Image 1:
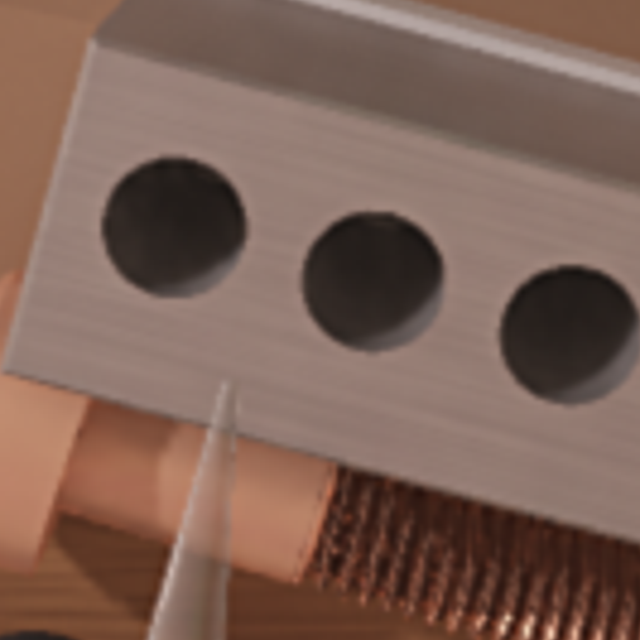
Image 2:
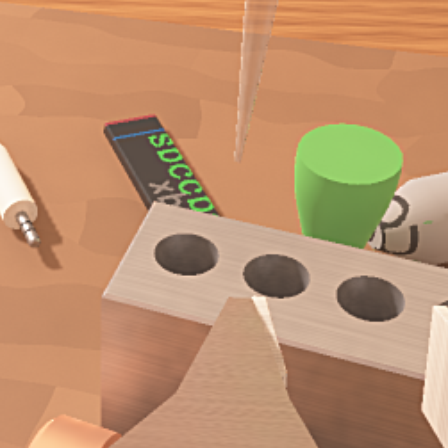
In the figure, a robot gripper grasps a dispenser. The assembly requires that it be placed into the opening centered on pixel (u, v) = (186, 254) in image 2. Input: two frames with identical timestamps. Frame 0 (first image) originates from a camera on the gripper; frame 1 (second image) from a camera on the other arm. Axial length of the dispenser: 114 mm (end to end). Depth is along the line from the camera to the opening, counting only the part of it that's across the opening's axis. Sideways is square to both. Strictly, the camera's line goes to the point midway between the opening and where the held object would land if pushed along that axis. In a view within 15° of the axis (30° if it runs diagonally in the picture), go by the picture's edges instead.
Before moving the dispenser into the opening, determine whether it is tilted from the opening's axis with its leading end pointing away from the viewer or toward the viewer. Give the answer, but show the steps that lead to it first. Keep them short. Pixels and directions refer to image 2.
If it were straight, the dispenser would be seen about 54° from end-on
It's seen about 44° from end-on
Its rear end leans 54 - 44 = 10° toward the viewer, so its leading end points away from the viewer
Answer: away

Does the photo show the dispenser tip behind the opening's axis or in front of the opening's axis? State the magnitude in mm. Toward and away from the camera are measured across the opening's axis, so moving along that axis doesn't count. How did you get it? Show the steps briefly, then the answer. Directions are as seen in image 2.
Image 2: leading end at (237, 160), opening at (186, 254)
Image 1: leading end at (230, 383), opening at (174, 227)
Let g be the gap along the axis, d the offset away from image 2's camera, and s the offset to the right in image 2
s ≈ 8.3 mm
In image 2 it looks 18.1 mm out along the axis: 0.76 g + 0.65 d - 0.02 s = 18.1
In image 1 it looks 9.2 mm out along the axis: 0.28 g - 0.88 d - 0.39 s = 9.2
Solving: g = 28.4 mm, d = -5.1 mm
Answer: 5.1 mm in front

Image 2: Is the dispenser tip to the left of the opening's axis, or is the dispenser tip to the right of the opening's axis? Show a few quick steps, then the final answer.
Leading end at (237, 160), opening at (186, 254)
Gap along the axis ≈ 28.3 mm
Pushed straight in, it lands at (225, 273)
Its miss has a component of 40.9 px to the right
Scale that way ≈ 4.92 px/mm
Offset = 40.9 / 4.92 = 8.3 mm
Answer: right

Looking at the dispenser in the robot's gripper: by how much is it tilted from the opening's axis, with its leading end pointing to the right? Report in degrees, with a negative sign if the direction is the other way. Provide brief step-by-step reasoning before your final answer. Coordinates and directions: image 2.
Leading end at (237, 160)
30 mm back along its center line: (256, 34)
If it were straight, that would be at (253, 14)
The difference has a component of 4.4 px to the right
At about 6.07 px/mm, that's 4.4 / 6.07 = 0.7 mm
Its rear end leans asin(0.7 / 30) = 1° that way, so its leading end points to the left
Answer: -1
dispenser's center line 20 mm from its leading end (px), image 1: (207, 520)
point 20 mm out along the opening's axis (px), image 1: (144, 289)
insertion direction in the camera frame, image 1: [-0.03, -0.08, 1.00]
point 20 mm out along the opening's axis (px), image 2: (192, 176)
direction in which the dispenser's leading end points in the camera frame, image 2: [0.00, 0.60, 0.80]
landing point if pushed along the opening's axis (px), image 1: (263, 285)
